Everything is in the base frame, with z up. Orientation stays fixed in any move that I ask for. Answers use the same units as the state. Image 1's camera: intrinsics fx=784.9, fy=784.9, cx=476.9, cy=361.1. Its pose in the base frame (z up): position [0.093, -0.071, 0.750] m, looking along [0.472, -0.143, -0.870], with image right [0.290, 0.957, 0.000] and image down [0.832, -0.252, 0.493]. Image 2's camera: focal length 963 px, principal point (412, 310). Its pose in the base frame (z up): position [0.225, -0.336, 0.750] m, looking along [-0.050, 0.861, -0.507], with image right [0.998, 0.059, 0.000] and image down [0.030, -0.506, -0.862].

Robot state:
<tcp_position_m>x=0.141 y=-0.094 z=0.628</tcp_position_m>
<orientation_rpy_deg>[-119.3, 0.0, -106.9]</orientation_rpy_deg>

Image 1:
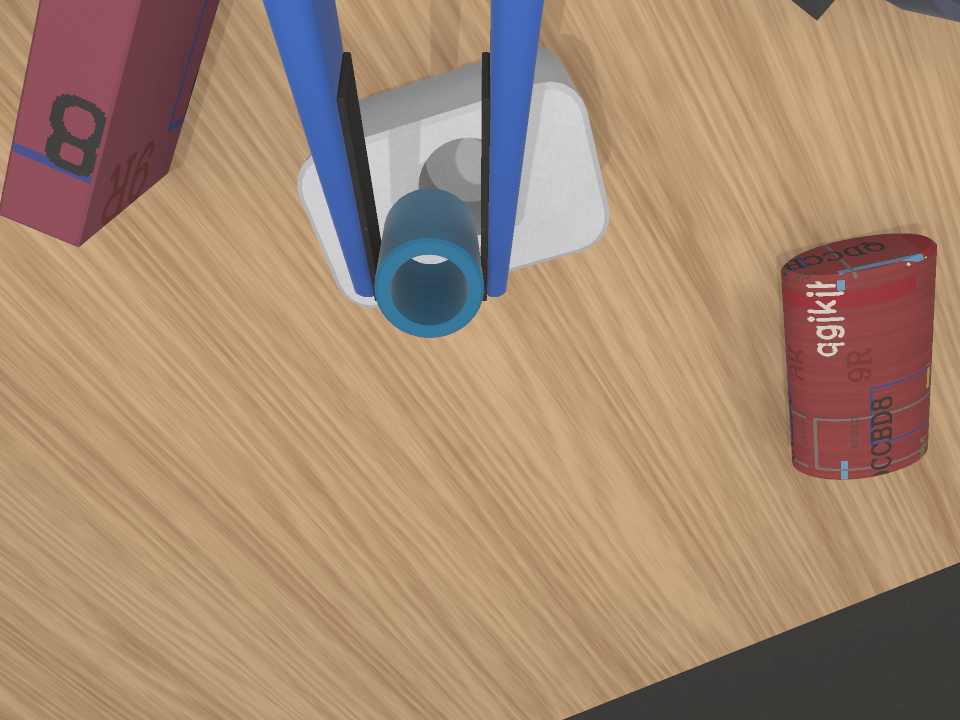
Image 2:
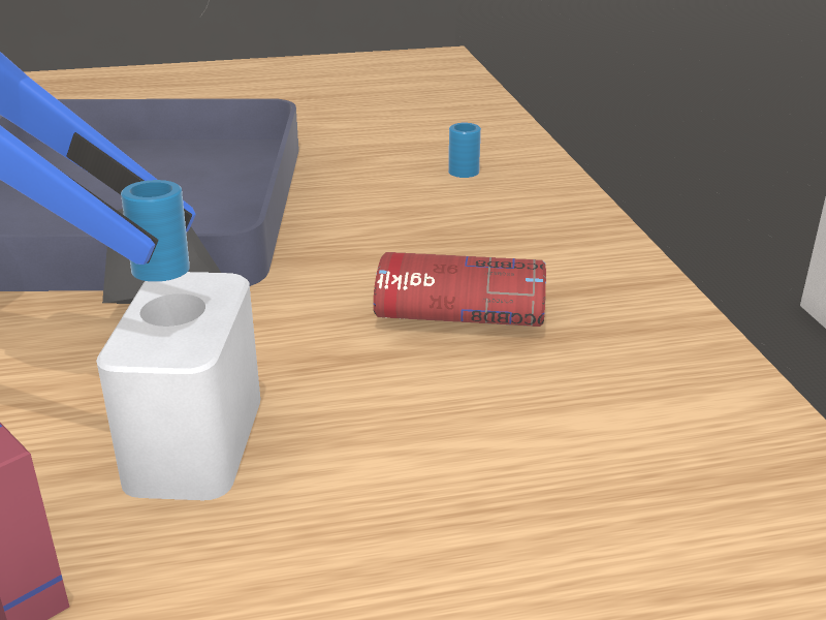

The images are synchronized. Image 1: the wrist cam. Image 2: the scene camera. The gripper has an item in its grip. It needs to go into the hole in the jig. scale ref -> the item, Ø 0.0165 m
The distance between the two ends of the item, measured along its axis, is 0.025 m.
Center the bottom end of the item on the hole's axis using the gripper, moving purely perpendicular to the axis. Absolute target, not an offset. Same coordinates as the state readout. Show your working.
Now at x=0.141 y=-0.094 z=0.628
Move by x=-0.001 y=0.007 z=0.000
x: 0.141 - 0.001 = 0.140
y: -0.094 + 0.007 = -0.087
z: 0.628 + 0.000 = 0.628
Final answer: x=0.140 y=-0.087 z=0.628
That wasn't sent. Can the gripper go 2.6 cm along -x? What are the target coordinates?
x=0.115 y=-0.094 z=0.628
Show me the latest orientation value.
[-119.3, 0.0, -106.9]
